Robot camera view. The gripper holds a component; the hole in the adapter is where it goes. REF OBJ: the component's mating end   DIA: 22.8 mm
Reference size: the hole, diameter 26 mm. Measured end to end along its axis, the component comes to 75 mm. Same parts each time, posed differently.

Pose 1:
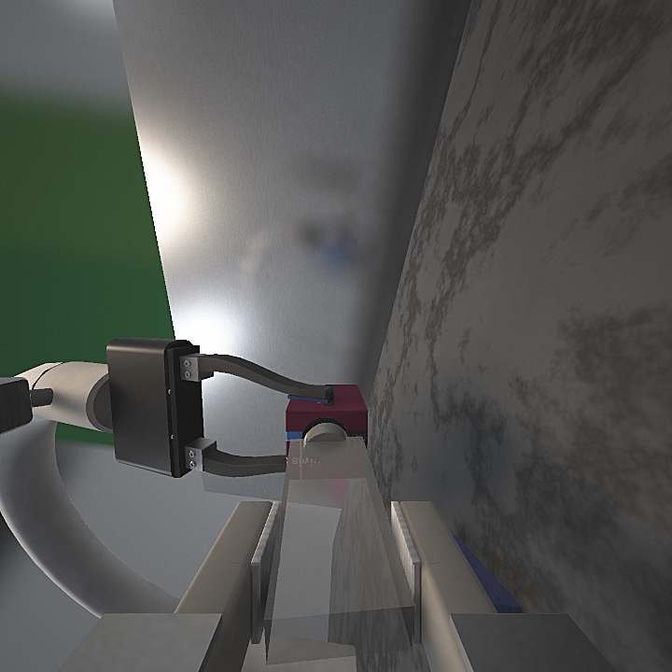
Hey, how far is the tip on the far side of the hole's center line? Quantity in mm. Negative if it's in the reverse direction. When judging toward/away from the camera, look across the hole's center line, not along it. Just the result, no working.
-5.8
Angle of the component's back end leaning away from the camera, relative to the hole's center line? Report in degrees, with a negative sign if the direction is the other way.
6.0
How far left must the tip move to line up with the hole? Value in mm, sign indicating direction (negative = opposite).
0.4
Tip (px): (326, 442)
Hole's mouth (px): (325, 440)

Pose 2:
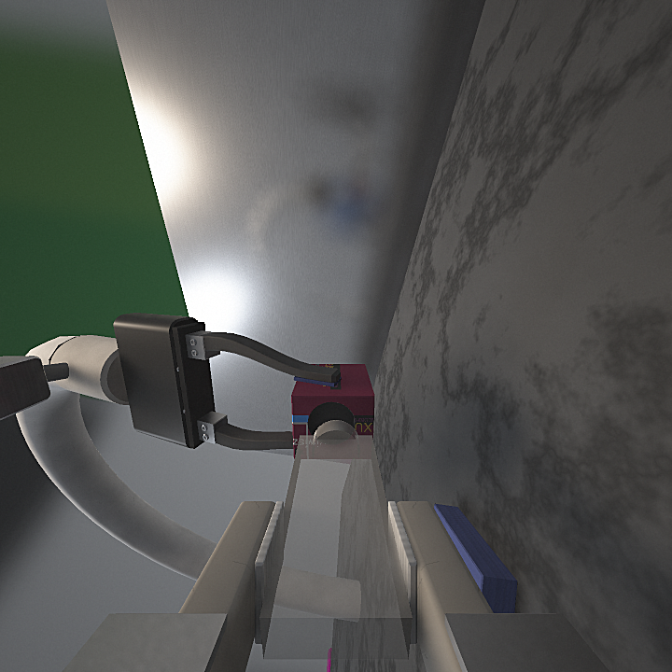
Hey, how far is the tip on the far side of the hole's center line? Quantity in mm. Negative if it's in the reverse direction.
-0.1
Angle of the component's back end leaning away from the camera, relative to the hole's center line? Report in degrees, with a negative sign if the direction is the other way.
0.0
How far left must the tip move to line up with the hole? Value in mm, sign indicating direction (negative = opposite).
2.5
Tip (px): (335, 439)
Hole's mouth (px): (331, 423)

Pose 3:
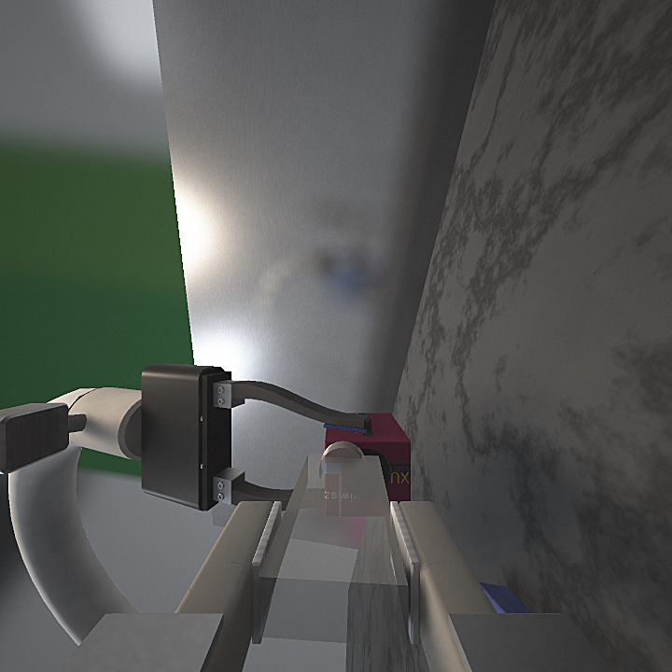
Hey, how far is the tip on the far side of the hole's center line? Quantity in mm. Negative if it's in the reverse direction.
-9.8
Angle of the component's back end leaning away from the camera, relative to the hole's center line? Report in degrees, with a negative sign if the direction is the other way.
-2.0
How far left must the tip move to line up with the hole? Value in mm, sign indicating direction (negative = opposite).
-10.9
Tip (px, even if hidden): (343, 462)
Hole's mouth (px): (366, 473)
